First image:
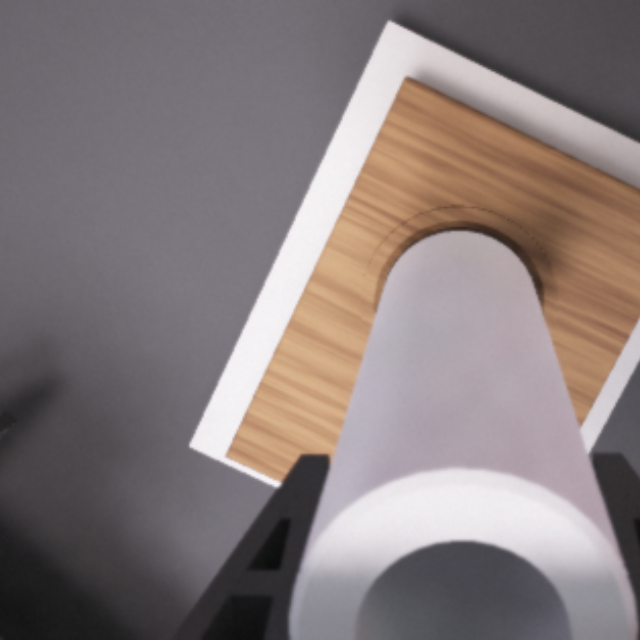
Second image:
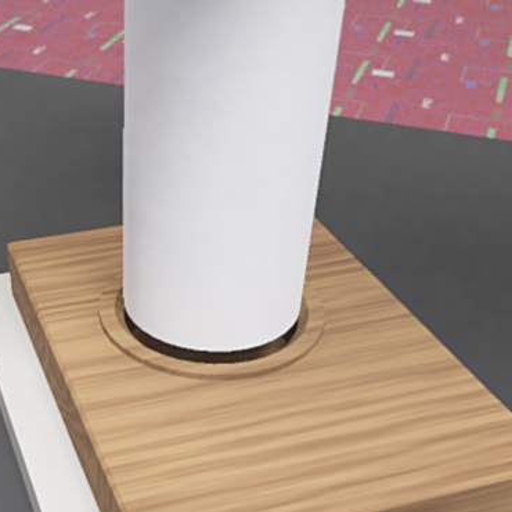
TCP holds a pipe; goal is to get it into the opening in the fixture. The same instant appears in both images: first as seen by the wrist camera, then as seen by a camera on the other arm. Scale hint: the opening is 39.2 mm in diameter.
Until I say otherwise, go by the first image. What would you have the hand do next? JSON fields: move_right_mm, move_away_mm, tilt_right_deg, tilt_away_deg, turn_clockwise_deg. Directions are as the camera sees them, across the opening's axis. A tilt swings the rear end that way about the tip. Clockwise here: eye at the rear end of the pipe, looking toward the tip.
{"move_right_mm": 0.0, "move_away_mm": 0.0, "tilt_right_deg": 0, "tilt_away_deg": 0, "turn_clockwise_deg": 0}
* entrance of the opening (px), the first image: [459, 304]
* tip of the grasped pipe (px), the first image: [459, 306]
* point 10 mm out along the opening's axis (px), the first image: [459, 318]
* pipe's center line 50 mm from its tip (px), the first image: [460, 392]
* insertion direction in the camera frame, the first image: [0.02, -0.13, 0.99]
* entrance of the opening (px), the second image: [210, 306]
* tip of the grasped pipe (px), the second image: [211, 299]
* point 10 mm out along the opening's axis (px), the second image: [213, 267]
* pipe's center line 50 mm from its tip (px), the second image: [227, 74]
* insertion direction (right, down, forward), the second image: [0.01, 0.78, 0.63]
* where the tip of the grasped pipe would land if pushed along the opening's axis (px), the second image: [210, 306]
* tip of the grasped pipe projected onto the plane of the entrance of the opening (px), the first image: [459, 304]

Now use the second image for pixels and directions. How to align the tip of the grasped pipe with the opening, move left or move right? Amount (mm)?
0.0 mm
